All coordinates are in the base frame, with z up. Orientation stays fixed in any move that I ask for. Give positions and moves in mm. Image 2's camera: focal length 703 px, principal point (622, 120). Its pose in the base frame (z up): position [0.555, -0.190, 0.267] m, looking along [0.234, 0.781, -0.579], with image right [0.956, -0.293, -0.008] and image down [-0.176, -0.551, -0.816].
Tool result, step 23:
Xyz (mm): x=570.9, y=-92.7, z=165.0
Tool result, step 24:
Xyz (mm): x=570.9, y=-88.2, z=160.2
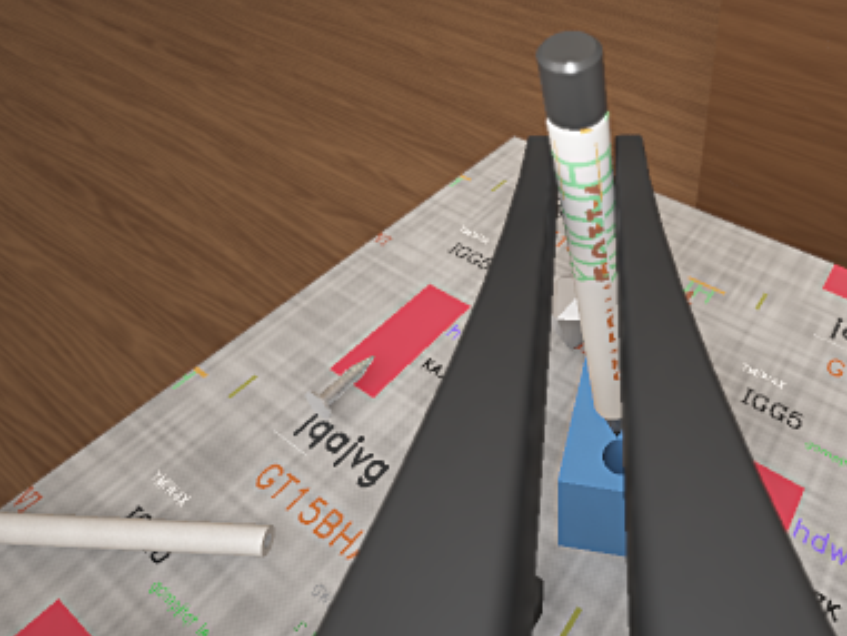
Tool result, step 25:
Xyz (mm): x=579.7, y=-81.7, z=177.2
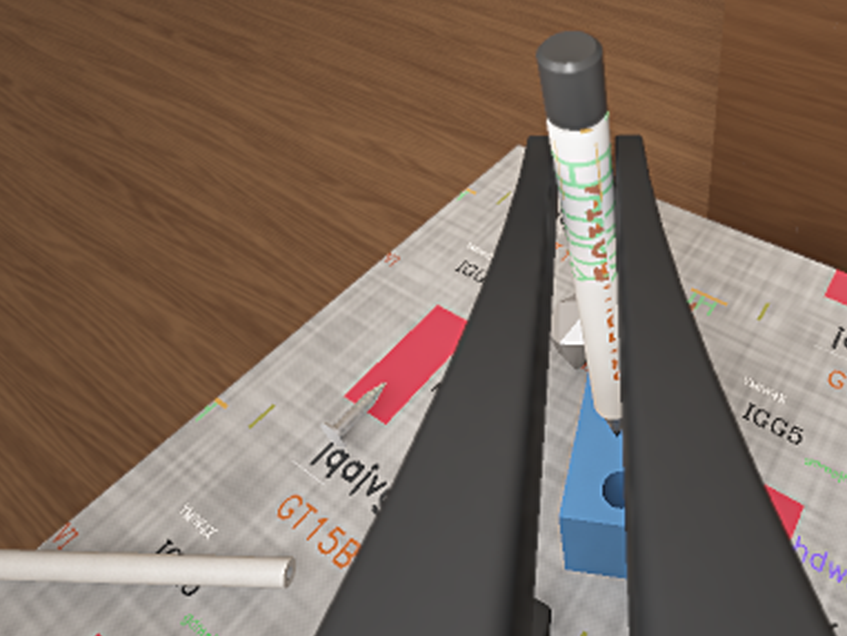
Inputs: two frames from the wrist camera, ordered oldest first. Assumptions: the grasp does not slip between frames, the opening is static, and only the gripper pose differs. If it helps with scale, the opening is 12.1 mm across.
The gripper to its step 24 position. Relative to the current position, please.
x=-8.8, y=-6.5, z=-17.0
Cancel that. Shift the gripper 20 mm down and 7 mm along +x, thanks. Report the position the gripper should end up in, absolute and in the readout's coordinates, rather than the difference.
x=586.7, y=-81.7, z=157.2
